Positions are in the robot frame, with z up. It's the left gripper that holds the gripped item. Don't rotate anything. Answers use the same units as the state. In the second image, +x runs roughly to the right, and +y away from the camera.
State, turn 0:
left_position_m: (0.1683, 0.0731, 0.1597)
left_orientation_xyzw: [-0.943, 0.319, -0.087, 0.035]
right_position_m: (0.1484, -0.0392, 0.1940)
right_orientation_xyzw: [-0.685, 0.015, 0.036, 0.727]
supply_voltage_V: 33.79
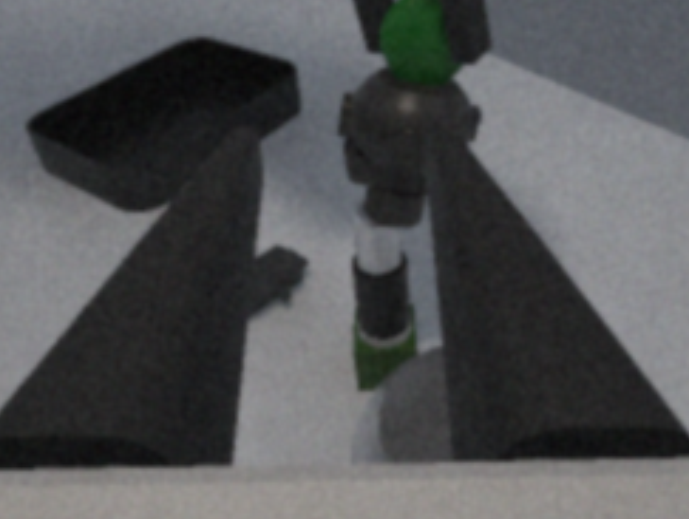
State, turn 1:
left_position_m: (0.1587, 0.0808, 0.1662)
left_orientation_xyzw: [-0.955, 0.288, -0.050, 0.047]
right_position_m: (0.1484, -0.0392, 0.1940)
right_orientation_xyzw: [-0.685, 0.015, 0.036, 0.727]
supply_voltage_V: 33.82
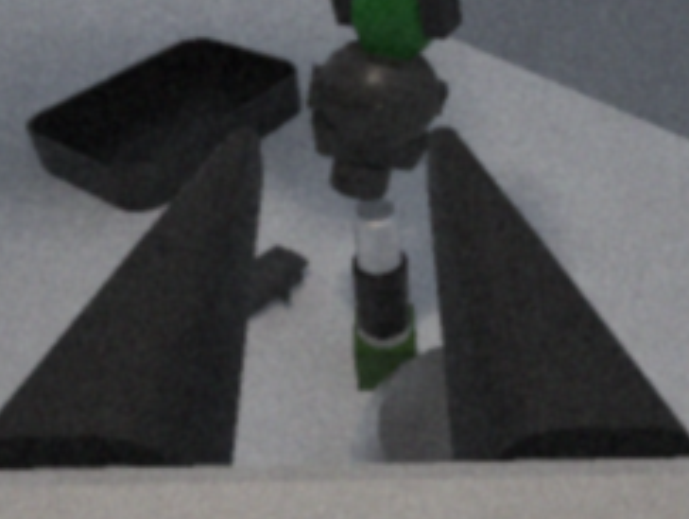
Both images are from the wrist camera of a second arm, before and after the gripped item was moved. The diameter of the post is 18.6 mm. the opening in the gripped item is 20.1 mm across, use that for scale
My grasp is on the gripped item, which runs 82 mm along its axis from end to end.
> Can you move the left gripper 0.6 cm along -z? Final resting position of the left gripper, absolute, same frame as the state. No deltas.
(0.1587, 0.0808, 0.1602)
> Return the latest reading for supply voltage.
33.82 V
